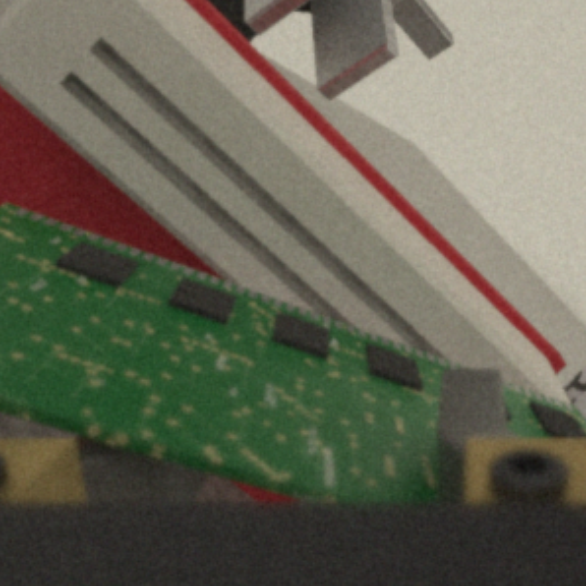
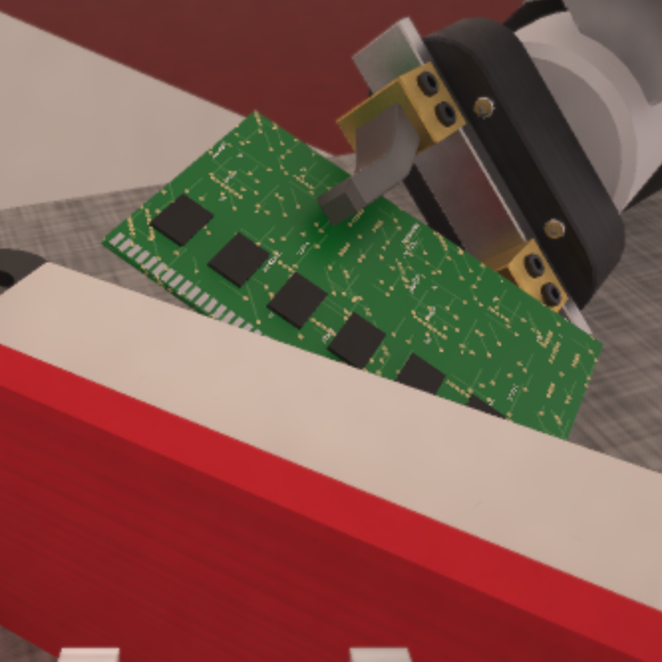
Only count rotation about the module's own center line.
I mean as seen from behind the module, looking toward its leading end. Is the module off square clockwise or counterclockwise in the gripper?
clockwise
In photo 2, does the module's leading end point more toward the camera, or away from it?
toward
